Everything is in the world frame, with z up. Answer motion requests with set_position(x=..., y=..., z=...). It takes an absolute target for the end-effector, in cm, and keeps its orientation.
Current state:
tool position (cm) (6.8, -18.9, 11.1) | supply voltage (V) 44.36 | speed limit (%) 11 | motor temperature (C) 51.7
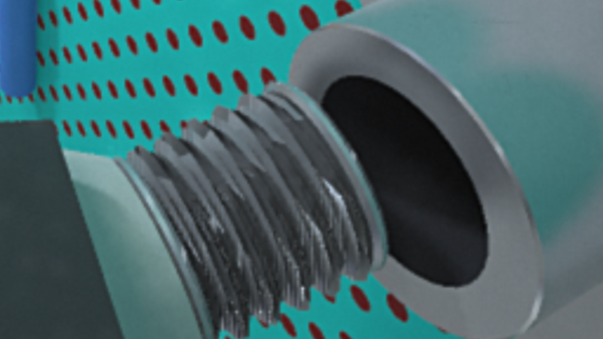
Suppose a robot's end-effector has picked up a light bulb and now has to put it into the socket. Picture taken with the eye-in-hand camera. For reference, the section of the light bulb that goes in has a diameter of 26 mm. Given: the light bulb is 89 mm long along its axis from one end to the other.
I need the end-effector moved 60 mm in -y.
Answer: set_position(x=6.8, y=-24.9, z=11.1)
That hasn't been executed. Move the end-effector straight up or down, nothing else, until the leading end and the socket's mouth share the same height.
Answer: set_position(x=6.8, y=-18.9, z=10.7)
